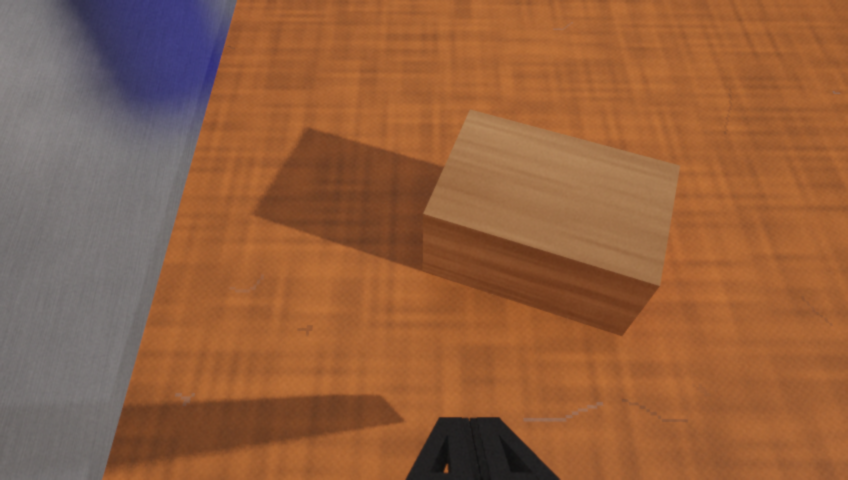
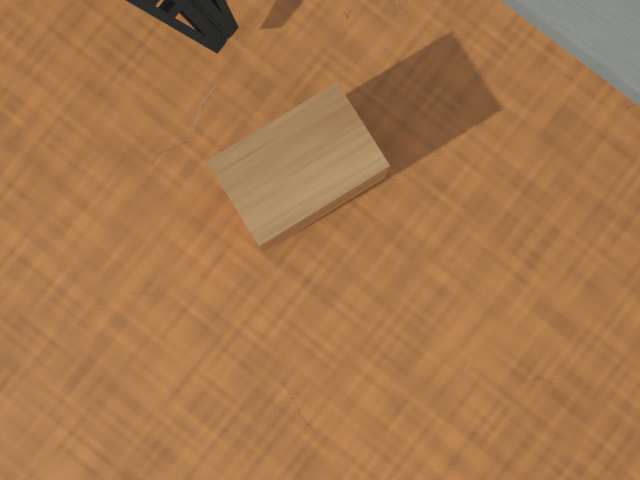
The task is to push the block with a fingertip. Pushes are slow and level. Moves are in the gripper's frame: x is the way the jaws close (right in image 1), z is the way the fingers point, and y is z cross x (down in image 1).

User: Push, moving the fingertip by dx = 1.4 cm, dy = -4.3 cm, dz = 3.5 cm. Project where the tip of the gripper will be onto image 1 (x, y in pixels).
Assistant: (516, 206)

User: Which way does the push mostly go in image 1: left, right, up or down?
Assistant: up

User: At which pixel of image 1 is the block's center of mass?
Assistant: (545, 221)

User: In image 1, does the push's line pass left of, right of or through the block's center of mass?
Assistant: Left of it

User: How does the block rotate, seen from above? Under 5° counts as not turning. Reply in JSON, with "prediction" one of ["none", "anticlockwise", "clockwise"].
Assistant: {"prediction": "clockwise"}
